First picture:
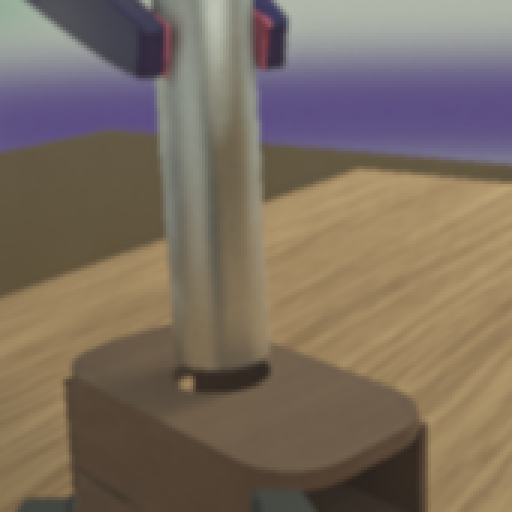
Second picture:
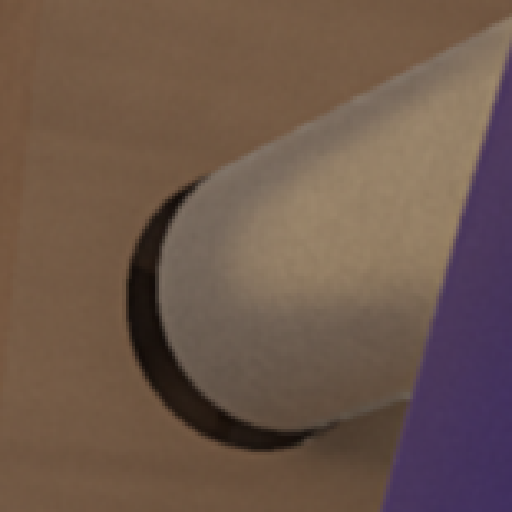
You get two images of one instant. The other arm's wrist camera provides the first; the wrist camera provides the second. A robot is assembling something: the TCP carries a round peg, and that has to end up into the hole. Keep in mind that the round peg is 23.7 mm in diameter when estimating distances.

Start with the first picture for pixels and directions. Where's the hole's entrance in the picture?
(222, 372)
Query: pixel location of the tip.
(222, 360)
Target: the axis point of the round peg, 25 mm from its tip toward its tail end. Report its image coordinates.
(216, 263)
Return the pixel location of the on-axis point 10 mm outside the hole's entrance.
(220, 334)
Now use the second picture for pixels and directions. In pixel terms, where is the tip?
(278, 293)
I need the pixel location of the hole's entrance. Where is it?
(258, 307)
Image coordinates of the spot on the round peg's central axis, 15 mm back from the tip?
(361, 258)
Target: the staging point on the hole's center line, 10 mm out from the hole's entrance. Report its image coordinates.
(314, 280)
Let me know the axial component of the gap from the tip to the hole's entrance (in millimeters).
3.3
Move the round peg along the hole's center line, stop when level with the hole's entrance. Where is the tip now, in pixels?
(260, 302)
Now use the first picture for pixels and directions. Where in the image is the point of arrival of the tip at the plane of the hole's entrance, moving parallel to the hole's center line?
(222, 373)
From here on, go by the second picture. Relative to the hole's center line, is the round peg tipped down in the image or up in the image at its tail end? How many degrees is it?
2° down
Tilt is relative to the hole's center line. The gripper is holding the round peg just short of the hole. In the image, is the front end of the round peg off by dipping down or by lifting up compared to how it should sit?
up
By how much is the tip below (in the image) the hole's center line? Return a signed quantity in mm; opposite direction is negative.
-0.3
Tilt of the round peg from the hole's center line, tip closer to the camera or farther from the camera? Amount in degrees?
3° farther
